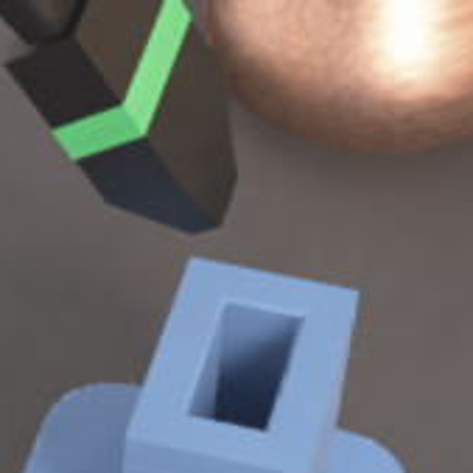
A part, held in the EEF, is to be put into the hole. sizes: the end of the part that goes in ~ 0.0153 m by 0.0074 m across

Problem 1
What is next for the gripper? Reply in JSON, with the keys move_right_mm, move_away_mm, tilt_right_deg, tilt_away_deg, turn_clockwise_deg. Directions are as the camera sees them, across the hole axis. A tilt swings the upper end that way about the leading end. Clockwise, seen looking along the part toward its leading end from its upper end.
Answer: {"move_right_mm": 4.2, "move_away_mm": -3.0, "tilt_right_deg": 34, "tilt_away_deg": -4, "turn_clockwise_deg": -1}
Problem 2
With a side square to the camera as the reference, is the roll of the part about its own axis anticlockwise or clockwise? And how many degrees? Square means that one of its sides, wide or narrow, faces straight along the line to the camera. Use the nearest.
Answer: Clockwise, 35°
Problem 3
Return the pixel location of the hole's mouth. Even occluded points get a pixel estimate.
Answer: (245, 362)
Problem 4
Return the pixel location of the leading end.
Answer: (215, 206)
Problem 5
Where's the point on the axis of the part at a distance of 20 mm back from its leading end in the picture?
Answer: (95, 35)
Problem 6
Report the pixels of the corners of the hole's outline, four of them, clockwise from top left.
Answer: (225, 298), (302, 314), (266, 429), (186, 411)
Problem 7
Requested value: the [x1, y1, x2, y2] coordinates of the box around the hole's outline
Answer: [186, 298, 302, 429]
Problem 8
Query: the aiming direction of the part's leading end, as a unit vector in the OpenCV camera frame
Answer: [0.55, 0.58, 0.60]
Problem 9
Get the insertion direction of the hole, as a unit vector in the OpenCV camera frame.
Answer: [0.00, 0.57, 0.82]
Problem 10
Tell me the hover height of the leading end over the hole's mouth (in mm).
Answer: 16.4 mm
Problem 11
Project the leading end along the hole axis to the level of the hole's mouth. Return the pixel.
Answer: (204, 335)
